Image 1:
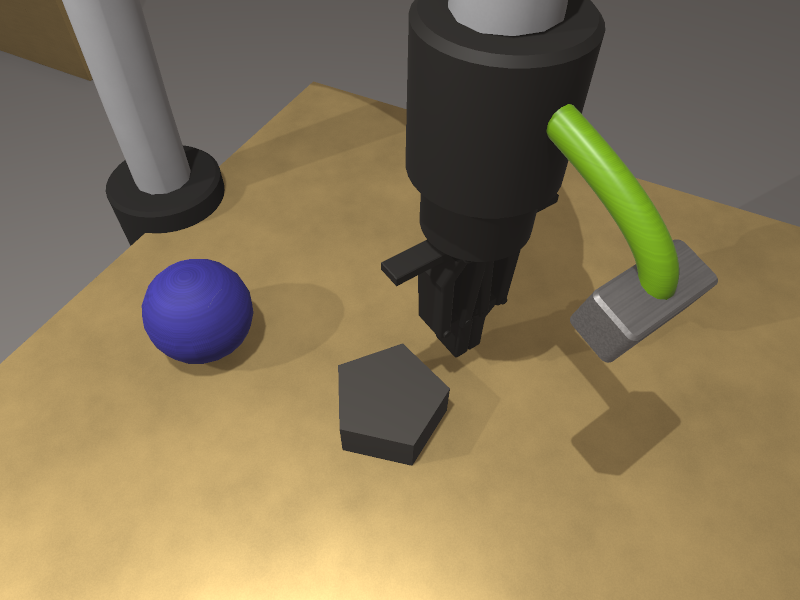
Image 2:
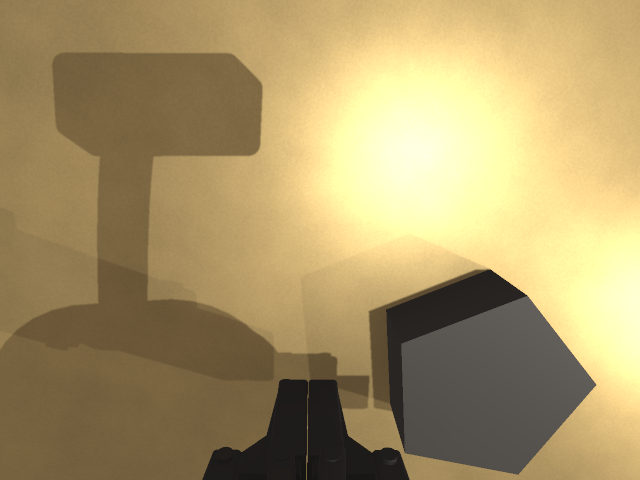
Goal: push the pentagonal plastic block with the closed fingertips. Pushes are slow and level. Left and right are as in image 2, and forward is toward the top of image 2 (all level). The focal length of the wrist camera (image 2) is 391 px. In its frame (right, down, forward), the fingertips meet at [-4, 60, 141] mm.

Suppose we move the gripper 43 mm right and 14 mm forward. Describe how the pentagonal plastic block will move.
It slides, and turns clockwise by about 5° (seen from above).
